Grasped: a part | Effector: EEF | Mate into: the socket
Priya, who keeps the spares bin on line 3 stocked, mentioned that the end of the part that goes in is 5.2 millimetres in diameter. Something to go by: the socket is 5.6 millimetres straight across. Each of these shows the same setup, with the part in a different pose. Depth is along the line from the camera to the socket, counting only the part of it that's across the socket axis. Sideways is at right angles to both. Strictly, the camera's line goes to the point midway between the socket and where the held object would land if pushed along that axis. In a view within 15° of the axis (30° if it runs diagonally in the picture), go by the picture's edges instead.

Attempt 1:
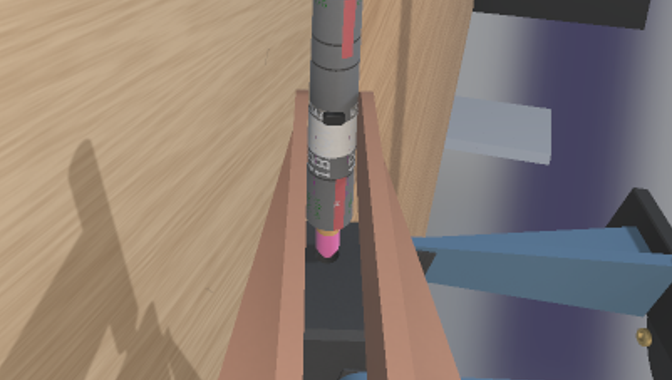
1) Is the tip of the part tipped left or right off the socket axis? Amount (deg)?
0.0 degrees

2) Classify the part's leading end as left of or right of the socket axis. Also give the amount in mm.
0 mm
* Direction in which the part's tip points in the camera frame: [-0.01, 0.85, 0.53]

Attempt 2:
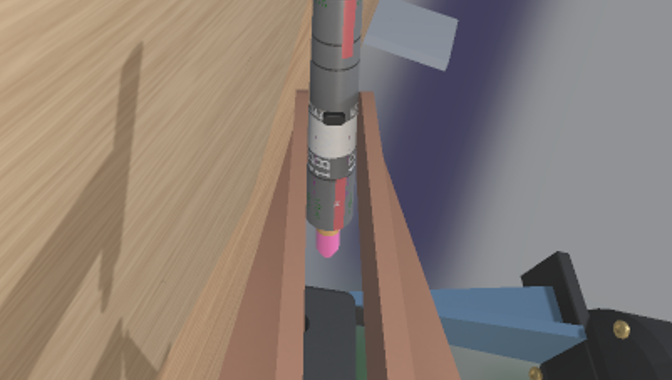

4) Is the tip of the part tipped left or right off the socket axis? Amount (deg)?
Right, 15.4 degrees
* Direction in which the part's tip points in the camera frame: [-0.01, 0.85, 0.53]

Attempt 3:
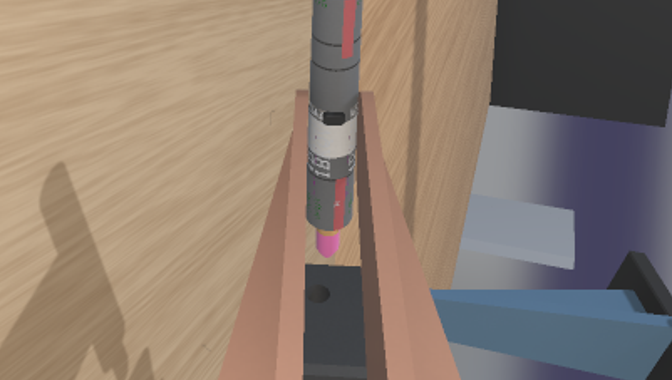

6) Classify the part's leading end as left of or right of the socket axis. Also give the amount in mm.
Right, 2 mm
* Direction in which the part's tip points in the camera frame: [-0.01, 0.85, 0.53]

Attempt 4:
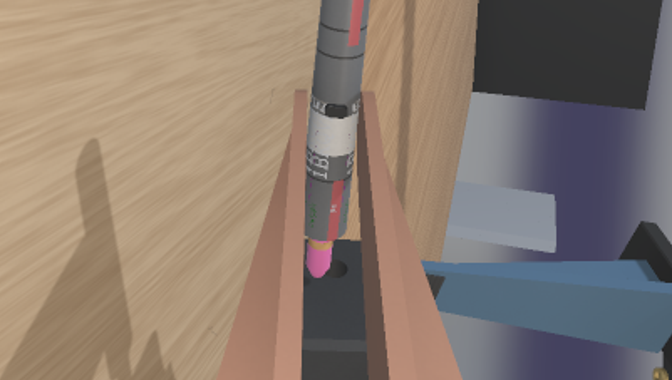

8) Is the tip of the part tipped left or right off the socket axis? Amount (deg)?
Left, 3.3 degrees

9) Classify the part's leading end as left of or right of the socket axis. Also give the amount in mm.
Left, 4 mm
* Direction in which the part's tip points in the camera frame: [-0.07, 0.92, 0.38]

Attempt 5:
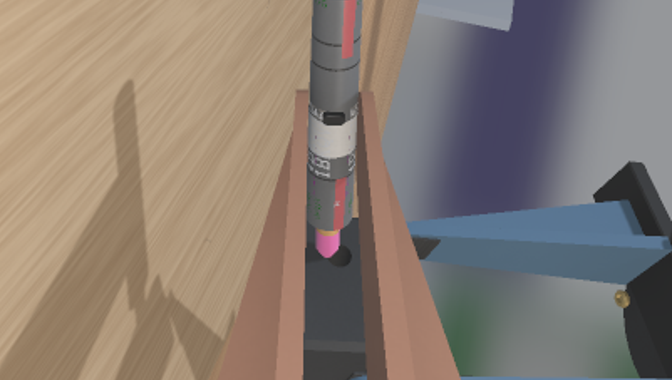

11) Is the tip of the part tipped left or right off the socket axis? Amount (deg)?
Right, 5.8 degrees

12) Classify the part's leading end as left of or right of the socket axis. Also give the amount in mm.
Left, 3 mm
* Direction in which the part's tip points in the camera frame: [-0.01, 0.85, 0.53]

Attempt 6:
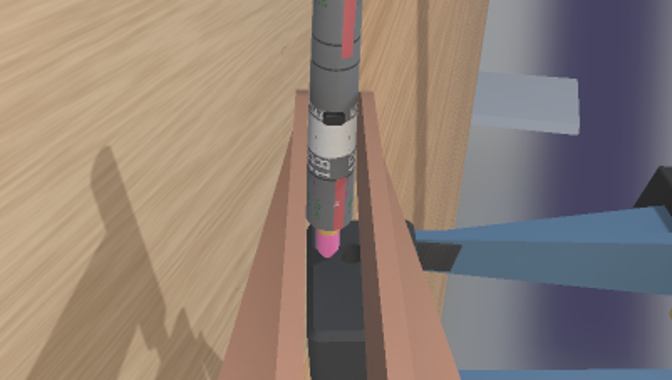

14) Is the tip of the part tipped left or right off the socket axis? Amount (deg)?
Left, 3.8 degrees

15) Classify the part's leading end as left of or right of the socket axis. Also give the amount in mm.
Left, 5 mm
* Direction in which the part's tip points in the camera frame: [-0.01, 0.85, 0.53]

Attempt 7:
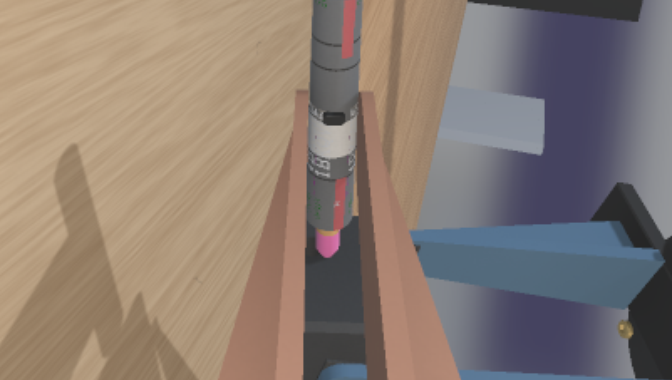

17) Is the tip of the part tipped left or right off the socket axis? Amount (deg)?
Right, 0.7 degrees

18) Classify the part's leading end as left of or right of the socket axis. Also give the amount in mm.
Right, 3 mm
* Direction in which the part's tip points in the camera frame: [-0.01, 0.85, 0.53]
